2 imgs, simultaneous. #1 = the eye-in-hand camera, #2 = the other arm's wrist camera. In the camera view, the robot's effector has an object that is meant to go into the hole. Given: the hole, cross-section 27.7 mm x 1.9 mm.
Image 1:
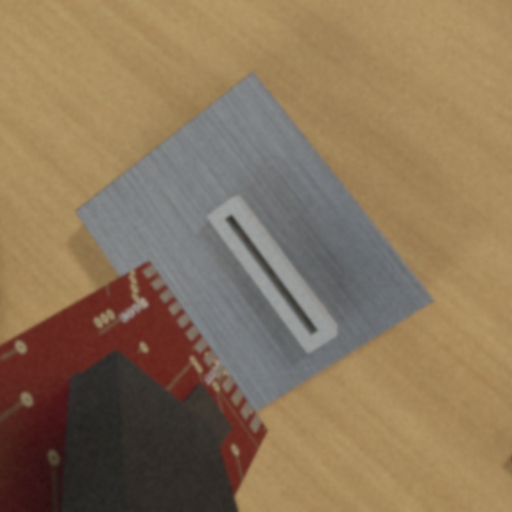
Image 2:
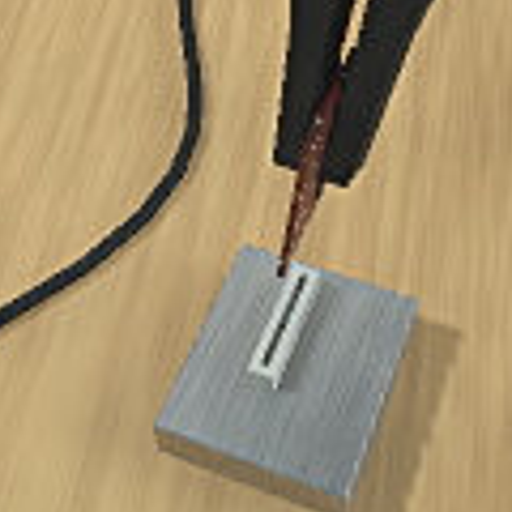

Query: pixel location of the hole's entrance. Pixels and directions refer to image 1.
[270, 273]

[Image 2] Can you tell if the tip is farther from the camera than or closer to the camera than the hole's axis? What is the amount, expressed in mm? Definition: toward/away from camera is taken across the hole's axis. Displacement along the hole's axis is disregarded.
2.7 mm closer

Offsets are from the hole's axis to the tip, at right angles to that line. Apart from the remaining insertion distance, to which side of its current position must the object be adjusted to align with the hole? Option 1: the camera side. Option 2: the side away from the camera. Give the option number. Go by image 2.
2

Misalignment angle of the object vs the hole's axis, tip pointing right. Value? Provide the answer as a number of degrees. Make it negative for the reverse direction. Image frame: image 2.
-8

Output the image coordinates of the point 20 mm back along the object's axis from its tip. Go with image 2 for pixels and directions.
[313, 179]

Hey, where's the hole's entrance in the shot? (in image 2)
[284, 319]

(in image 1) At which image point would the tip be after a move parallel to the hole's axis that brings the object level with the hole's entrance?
[245, 288]

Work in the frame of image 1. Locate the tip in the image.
[203, 344]

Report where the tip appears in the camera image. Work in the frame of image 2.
[302, 228]

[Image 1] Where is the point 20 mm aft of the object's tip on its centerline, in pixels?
[148, 403]

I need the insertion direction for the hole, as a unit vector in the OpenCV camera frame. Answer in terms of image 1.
[0.32, 0.01, 0.95]

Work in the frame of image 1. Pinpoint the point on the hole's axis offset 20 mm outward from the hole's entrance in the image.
[258, 292]

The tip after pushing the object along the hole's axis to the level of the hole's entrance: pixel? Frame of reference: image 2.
[305, 327]

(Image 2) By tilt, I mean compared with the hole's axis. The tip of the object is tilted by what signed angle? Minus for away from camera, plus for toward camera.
-4°

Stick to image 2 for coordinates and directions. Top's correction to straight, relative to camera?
4° away from the camera.

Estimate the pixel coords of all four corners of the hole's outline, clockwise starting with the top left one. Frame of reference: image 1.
[224, 219], [231, 213], [318, 330], [310, 335]

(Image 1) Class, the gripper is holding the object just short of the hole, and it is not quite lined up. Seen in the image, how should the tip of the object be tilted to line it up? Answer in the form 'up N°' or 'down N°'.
down 5°

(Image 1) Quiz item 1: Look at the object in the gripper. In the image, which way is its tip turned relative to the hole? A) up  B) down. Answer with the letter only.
A
